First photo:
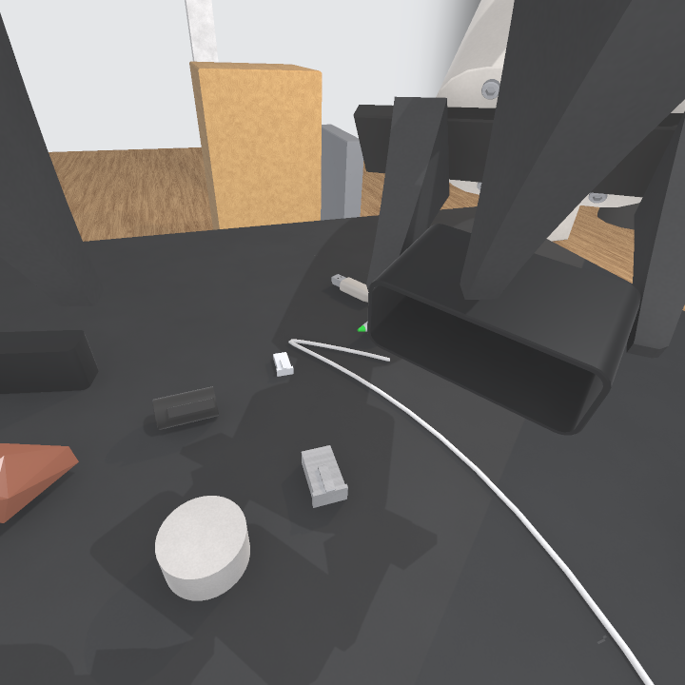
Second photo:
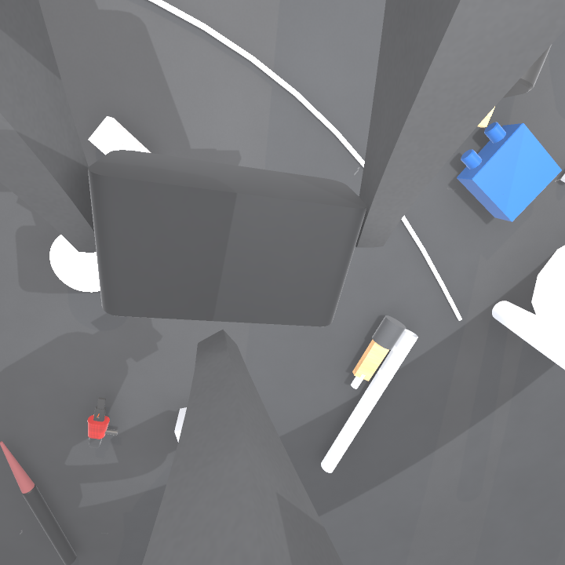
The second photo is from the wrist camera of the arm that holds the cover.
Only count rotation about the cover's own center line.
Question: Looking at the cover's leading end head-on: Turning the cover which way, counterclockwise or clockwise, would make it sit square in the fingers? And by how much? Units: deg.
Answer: counterclockwise, 5°
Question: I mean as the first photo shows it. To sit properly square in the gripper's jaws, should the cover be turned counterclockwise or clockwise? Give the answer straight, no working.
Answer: counterclockwise
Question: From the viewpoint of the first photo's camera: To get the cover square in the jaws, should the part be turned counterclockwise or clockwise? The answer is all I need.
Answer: counterclockwise
